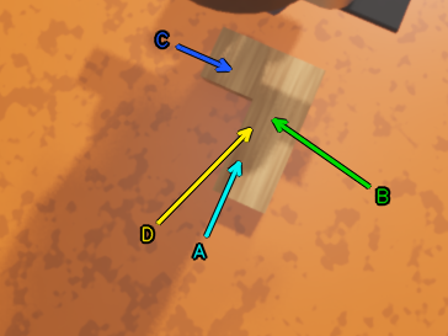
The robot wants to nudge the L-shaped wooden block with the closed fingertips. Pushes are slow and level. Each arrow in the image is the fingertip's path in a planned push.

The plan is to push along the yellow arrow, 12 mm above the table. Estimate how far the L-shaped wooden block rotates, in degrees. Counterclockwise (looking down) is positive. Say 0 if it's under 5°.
13
